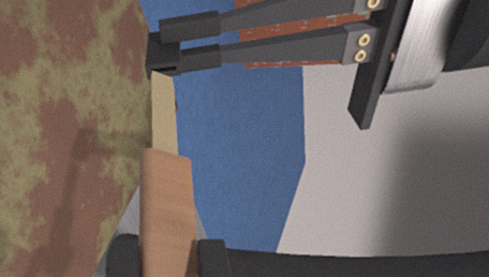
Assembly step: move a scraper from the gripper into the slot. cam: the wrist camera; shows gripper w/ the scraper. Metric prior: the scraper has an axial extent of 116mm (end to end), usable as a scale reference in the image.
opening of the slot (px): (163, 70)
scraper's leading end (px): (162, 74)
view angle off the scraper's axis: 38°
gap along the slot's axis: 10 mm
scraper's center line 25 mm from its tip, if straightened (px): (160, 103)
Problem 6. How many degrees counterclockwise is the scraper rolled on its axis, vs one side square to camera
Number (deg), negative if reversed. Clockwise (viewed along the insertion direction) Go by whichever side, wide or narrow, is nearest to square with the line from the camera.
-25
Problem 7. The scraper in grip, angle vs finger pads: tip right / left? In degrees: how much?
1° left
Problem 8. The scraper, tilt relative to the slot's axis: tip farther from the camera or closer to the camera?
closer
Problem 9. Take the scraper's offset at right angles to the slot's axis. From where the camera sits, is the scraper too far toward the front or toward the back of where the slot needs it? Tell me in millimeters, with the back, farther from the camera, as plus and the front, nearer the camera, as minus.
-3 mm
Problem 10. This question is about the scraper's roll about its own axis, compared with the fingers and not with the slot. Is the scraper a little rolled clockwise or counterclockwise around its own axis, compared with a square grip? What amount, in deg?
24° clockwise
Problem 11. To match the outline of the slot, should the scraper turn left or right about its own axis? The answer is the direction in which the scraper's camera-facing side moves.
left
